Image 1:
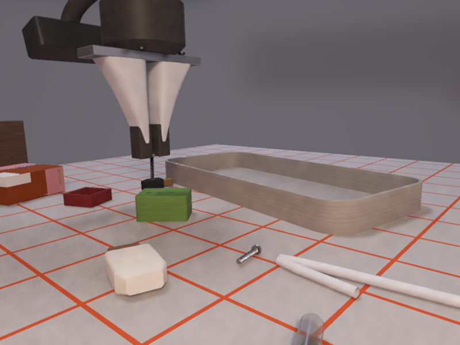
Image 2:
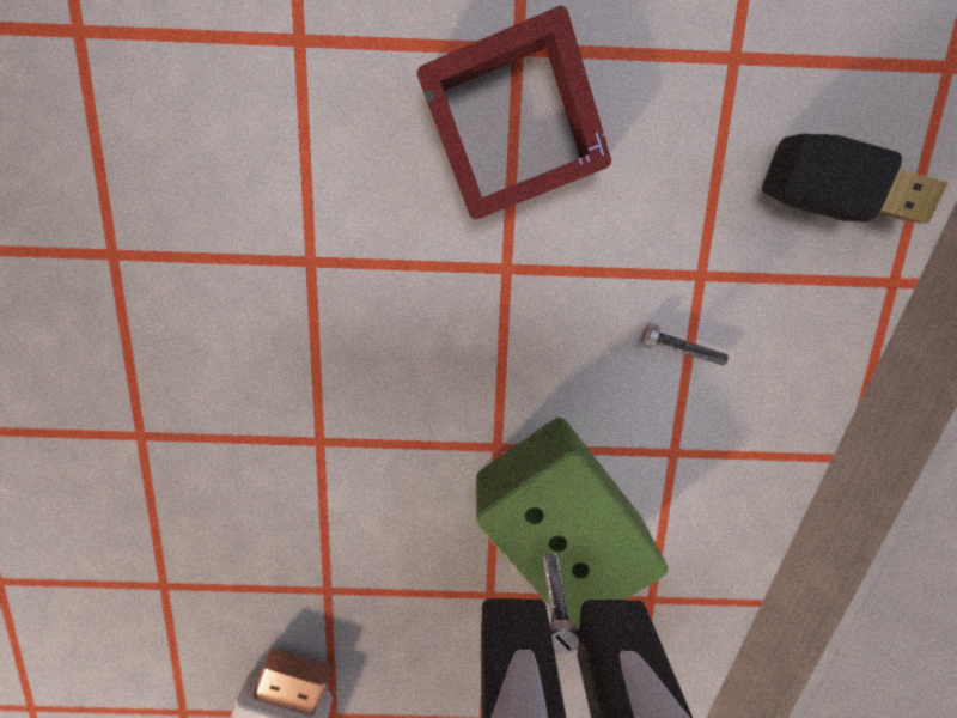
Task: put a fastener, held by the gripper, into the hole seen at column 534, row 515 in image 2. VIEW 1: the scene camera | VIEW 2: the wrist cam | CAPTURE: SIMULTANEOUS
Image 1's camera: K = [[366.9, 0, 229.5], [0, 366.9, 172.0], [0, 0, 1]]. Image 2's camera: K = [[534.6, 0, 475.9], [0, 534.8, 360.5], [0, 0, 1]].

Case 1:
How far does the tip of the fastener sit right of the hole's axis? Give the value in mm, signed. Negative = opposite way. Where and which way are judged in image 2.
+1.5

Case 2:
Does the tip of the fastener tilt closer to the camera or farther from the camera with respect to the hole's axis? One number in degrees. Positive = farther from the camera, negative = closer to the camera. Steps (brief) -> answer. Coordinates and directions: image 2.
If it were straight, the fastener would be seen about 37° from end-on
It's seen about 41° from end-on
Its back end leans 41 - 37 = 4° farther from the camera, so its tip points closer to the camera
So: -4

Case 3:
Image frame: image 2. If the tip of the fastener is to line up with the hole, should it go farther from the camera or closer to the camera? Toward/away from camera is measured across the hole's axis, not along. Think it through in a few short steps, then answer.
Image 2: tip at (550, 557), hole at (534, 515)
Image 1: tip at (152, 179), hole at (148, 192)
Let g be the gap along the axis, d the offset away from image 2's camera, and s the offset to the right in image 2
s ≈ 1.5 mm
In image 2 it looks 8.3 mm out along the axis: 0.55 g + 0.84 d - 0.01 s = 8.3
In image 1 it looks 9.8 mm out along the axis: 0.97 g - 0.15 d + 0.17 s = 9.8
Solving: g = 10.3 mm, d = 3.1 mm
So: Closer

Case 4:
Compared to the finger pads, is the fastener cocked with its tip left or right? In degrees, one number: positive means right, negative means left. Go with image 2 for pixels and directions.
+1
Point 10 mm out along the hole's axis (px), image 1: (147, 179)
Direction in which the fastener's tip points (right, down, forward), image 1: [-0.03, 0.97, 0.24]
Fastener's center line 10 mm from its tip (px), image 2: (556, 596)
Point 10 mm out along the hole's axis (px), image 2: (539, 544)
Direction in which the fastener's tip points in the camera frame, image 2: [0.02, -0.35, 0.94]
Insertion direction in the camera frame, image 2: [0.00, -0.28, 0.96]
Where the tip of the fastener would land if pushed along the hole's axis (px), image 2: (543, 527)
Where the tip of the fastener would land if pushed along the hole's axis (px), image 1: (153, 192)

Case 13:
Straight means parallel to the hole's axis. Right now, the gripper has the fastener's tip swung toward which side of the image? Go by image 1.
Left

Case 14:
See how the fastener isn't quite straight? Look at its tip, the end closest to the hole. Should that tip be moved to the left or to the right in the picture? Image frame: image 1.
Right

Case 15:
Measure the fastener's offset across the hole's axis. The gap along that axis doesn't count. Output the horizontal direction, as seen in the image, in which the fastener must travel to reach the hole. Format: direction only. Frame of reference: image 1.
left

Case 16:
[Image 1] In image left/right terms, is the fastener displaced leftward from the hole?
No
